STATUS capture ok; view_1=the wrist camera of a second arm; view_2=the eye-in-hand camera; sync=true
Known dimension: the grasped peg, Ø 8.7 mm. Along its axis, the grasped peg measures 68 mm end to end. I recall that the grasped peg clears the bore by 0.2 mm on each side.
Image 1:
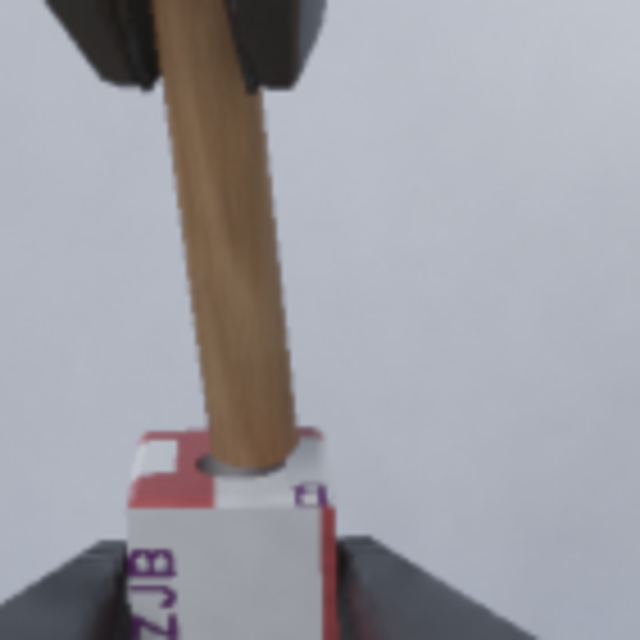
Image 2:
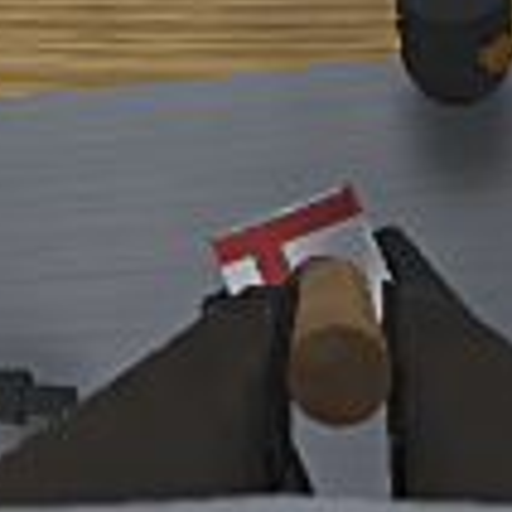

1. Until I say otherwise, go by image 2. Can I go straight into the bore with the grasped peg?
Not yet. Tilt the grasped peg's back end 15° toward the top of the picture, pivoting on its leading end. Shift the grasped peg 1.8 mm to the left and 0.7 mm toward the top of the picture. Then slide it straight in.
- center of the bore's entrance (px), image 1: x=240, y=463
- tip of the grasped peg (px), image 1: x=254, y=443
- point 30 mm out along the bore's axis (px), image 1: x=233, y=164
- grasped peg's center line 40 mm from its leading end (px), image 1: x=208, y=57
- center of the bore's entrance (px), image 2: x=321, y=289
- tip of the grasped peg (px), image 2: x=335, y=292
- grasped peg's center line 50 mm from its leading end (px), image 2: x=337, y=346
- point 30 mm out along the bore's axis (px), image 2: x=314, y=244
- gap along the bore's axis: 2.5 mm
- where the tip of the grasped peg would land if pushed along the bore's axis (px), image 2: x=335, y=295
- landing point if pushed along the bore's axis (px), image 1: x=255, y=467
